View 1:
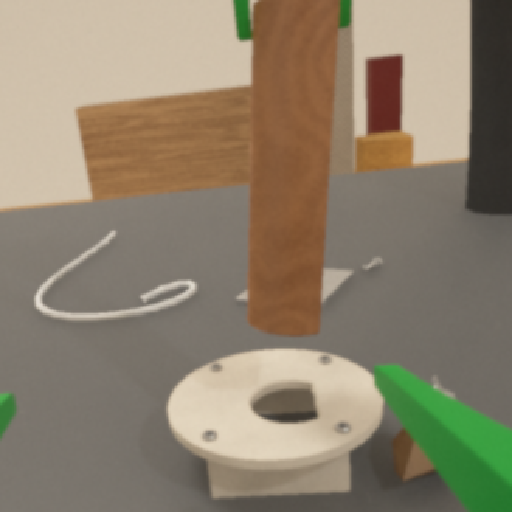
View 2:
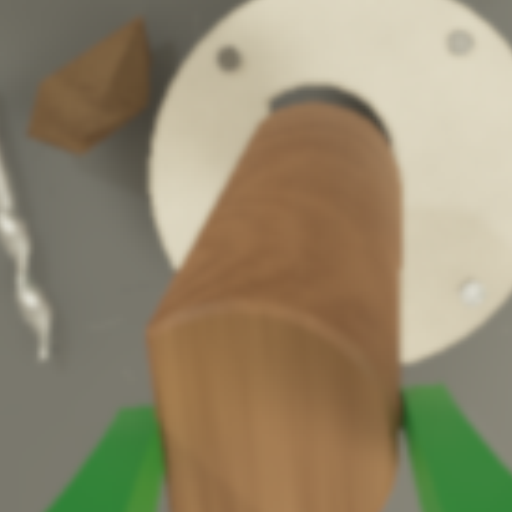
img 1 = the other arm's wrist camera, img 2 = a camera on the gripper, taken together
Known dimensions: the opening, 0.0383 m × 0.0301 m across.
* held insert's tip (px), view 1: (290, 322)
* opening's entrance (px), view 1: (291, 399)
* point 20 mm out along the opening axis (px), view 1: (289, 361)
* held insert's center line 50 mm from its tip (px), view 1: (295, 206)
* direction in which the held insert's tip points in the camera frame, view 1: [0.01, 0.94, 0.34]
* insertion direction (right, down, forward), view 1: [0.12, 0.90, 0.42]
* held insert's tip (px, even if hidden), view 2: (315, 188)
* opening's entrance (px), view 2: (317, 161)
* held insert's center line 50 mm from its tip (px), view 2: (295, 260)
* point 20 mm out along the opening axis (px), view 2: (319, 173)
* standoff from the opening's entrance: 38.8 mm
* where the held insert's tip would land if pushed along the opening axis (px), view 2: (311, 163)
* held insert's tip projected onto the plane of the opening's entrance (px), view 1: (295, 399)
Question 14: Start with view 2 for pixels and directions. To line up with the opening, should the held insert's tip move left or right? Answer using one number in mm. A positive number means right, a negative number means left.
+1.6
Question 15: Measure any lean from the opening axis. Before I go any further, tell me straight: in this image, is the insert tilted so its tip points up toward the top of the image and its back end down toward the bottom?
Yes
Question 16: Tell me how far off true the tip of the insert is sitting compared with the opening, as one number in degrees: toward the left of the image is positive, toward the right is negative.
-5°
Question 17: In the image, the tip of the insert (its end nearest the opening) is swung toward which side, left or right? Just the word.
right
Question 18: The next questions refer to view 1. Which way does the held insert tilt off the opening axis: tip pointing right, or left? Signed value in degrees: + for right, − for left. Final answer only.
-6
